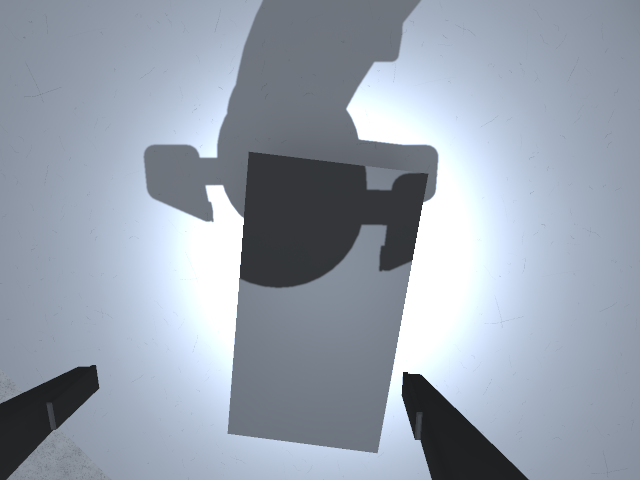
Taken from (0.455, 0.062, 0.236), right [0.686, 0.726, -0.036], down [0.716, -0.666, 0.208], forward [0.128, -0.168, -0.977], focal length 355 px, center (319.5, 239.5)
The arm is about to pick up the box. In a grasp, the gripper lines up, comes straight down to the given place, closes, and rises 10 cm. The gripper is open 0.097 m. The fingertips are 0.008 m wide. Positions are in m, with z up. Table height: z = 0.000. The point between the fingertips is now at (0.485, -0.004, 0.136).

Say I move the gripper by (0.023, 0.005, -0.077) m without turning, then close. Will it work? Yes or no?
Yes

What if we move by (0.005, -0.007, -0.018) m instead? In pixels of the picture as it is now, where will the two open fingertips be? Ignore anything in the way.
(128, 369) and (388, 374)

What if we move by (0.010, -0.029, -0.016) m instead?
(97, 414) and (350, 421)

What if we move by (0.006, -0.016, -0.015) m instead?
(110, 387) and (371, 394)
